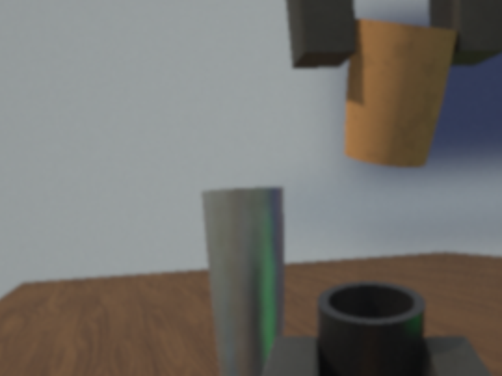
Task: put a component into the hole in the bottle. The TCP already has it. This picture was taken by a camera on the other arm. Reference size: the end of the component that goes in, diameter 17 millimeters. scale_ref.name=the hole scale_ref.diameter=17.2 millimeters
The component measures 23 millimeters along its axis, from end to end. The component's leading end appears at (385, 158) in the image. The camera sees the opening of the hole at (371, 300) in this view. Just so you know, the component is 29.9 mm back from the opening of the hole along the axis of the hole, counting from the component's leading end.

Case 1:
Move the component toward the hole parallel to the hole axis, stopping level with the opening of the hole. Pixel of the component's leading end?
(381, 313)
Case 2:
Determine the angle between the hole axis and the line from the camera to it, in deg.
67 deg
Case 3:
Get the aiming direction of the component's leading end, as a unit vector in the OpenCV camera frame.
[-0.12, 0.97, 0.23]
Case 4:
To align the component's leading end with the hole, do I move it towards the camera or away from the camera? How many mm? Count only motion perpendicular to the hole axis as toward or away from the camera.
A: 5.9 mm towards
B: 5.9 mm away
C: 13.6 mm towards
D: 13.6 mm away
B
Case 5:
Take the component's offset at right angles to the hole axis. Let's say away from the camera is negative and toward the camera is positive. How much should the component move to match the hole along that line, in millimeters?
-5.9 mm
